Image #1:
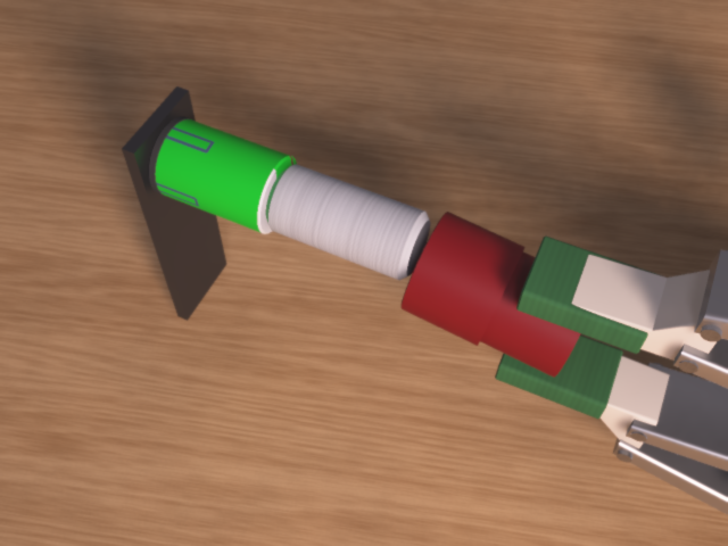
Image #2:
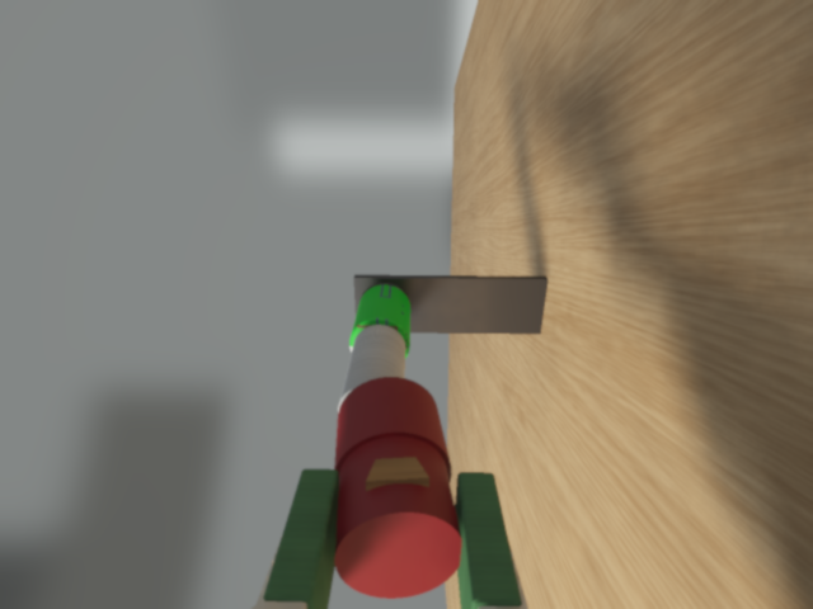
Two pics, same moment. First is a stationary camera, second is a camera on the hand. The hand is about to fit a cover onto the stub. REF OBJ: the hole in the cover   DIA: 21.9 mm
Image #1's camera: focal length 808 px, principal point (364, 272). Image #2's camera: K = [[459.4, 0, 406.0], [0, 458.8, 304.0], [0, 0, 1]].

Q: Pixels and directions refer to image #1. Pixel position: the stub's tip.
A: (418, 248)

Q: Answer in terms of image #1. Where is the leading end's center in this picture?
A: (424, 260)

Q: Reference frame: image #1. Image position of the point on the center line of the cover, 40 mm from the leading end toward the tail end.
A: (551, 320)

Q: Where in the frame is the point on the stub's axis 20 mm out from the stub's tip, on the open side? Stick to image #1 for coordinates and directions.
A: (484, 273)

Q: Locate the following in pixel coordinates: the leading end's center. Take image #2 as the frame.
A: (388, 417)

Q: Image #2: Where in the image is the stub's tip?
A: (370, 416)

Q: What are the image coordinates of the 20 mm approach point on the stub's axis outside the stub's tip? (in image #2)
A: (364, 461)

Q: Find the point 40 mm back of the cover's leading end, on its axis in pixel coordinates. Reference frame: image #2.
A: (397, 528)

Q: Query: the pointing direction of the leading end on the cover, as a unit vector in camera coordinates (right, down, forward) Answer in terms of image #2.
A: [-0.09, -0.43, 0.90]

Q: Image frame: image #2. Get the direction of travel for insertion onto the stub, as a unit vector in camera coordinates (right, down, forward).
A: [0.01, -0.42, 0.91]

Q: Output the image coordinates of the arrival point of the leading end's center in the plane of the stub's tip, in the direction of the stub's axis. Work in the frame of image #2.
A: (388, 414)

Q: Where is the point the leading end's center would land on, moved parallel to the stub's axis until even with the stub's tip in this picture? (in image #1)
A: (418, 258)

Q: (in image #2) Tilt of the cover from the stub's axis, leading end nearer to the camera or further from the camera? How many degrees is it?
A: nearer, 1°

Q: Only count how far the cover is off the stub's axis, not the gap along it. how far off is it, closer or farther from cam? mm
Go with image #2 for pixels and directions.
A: closer, 1.5 mm

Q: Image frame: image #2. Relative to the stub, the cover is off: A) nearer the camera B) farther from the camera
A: A
